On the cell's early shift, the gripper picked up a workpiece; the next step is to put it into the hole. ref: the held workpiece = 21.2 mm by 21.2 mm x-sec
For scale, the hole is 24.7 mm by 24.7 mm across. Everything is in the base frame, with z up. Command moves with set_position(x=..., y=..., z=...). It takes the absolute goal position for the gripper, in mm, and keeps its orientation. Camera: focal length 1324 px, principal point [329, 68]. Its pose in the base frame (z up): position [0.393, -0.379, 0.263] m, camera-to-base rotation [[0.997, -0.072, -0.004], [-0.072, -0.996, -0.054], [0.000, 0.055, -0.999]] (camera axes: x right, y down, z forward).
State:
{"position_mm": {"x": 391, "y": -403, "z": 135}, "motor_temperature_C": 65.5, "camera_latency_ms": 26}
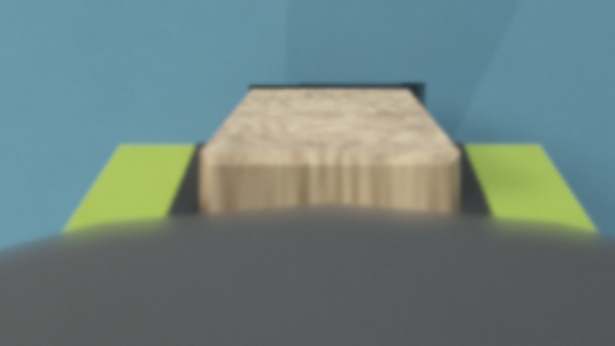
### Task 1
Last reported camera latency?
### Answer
26 ms
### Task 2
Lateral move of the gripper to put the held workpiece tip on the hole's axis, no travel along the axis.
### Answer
set_position(x=392, y=-404, z=135)
